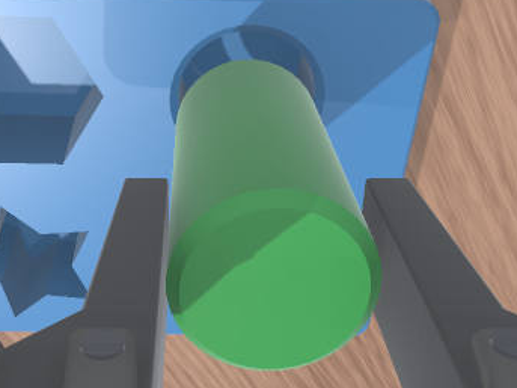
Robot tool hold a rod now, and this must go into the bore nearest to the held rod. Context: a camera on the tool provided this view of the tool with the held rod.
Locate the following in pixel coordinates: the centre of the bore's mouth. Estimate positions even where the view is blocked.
(247, 100)
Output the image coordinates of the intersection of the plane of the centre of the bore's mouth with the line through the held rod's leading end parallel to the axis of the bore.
(243, 112)
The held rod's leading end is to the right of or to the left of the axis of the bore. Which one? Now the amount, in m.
left, 0.001 m
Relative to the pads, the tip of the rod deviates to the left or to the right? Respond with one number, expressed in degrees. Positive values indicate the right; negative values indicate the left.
0
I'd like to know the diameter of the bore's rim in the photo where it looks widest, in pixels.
139 px
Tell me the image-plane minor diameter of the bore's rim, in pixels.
125 px
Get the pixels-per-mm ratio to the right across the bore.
4.3
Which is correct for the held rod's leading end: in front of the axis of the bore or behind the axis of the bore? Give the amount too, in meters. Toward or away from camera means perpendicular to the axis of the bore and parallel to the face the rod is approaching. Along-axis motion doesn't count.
behind, 0.003 m
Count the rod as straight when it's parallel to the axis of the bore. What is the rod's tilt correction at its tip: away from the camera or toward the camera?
The tip needs 7° toward the camera.
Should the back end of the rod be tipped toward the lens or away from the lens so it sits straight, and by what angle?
Away from the lens, 7°
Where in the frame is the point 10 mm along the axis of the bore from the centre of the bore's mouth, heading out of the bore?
(250, 120)
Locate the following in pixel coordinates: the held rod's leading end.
(245, 126)
